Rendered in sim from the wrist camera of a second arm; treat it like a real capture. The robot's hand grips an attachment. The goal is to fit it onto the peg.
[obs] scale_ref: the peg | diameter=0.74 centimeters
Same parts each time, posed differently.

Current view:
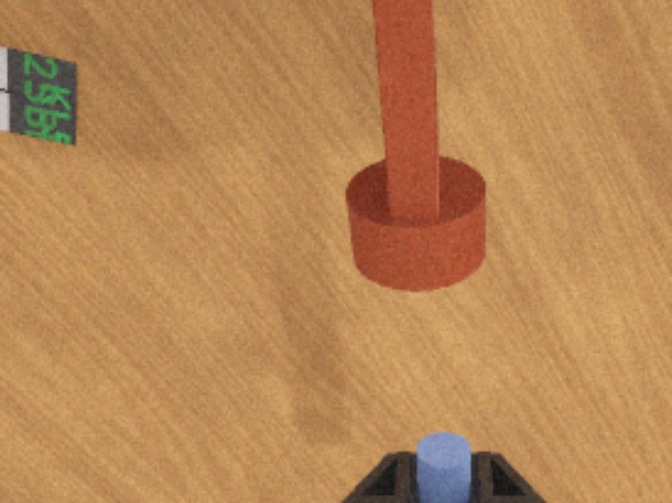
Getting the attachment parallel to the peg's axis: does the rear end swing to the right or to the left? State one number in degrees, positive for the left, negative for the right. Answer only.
-2

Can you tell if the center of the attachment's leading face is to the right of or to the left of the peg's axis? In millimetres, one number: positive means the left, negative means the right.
2.8

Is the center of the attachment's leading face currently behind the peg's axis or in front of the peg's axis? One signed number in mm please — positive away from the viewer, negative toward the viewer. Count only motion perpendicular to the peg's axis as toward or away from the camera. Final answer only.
0.3
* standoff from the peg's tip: 29.2 mm

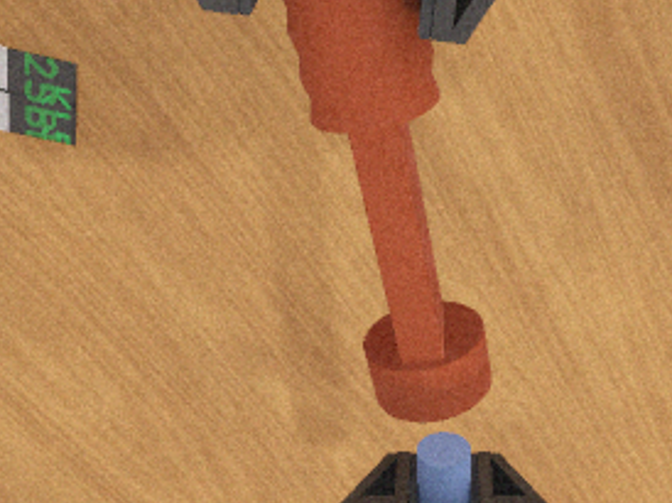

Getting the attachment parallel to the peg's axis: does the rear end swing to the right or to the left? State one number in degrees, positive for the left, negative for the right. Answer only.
-9

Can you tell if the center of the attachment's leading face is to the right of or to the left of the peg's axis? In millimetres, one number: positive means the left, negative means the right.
1.2

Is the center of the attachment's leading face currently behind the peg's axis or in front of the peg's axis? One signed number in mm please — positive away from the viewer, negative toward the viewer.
1.2
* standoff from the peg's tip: 9.7 mm

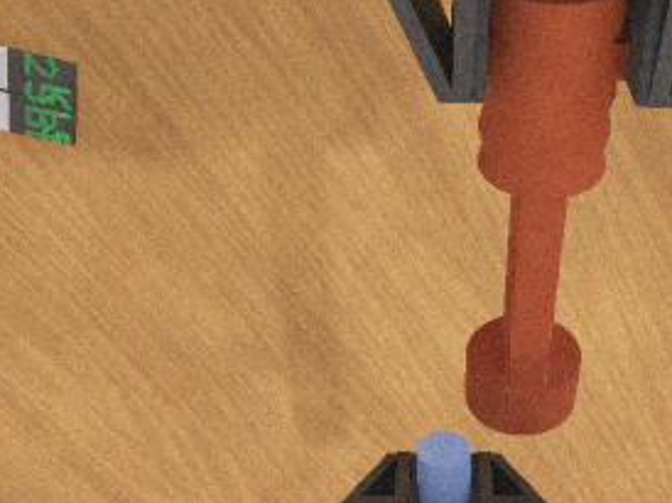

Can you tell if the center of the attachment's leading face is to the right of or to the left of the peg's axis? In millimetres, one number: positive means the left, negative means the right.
-10.1

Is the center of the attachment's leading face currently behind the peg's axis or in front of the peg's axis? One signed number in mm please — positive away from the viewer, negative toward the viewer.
7.3
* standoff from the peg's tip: 3.9 mm

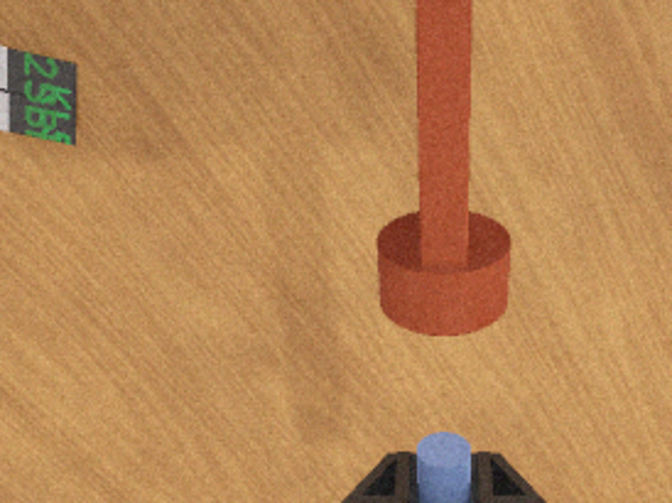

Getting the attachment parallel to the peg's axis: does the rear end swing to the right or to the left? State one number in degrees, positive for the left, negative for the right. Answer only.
0

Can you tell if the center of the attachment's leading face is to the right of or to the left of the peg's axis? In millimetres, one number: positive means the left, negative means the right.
0.0

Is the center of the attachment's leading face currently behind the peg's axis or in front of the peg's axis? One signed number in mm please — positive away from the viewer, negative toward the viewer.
0.0
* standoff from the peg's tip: 23.0 mm

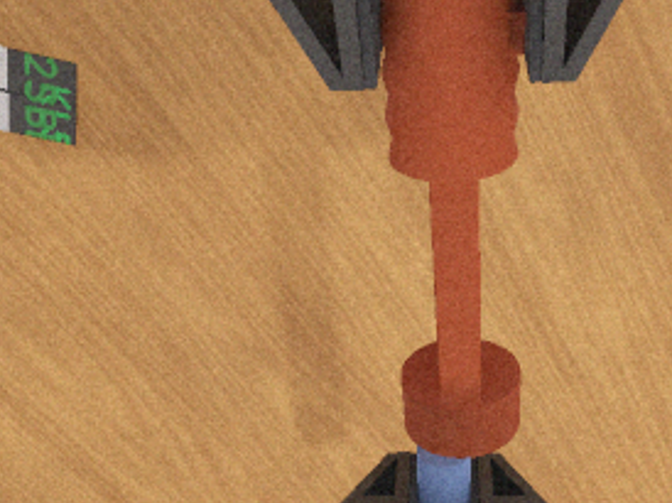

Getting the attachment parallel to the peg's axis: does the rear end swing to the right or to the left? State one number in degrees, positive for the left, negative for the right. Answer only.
-2

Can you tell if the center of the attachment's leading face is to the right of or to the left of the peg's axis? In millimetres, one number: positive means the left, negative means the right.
-2.4

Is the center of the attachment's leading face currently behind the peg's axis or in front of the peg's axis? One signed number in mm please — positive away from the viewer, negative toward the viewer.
0.1
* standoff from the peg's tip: 4.8 mm
